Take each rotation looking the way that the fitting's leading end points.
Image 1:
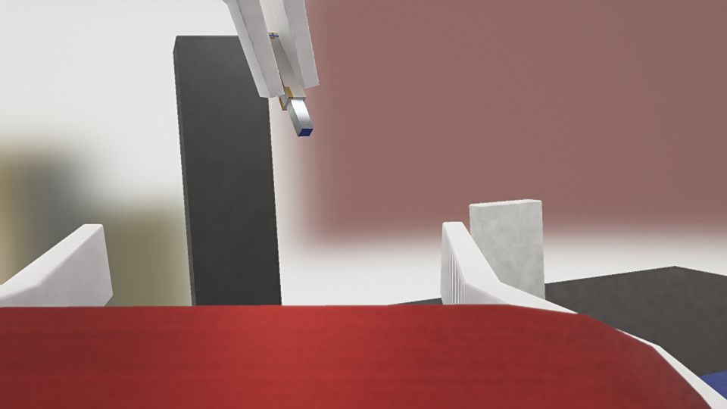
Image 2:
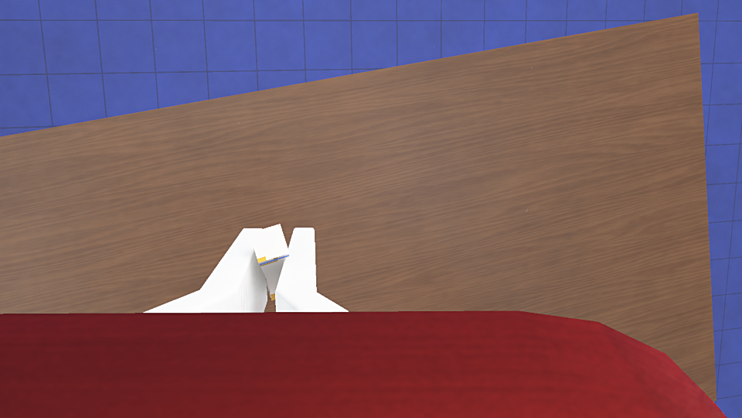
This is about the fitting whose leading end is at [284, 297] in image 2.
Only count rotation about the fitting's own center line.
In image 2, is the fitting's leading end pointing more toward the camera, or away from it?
away

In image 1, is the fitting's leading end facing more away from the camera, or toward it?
toward

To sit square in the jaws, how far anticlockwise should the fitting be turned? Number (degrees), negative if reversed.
-19
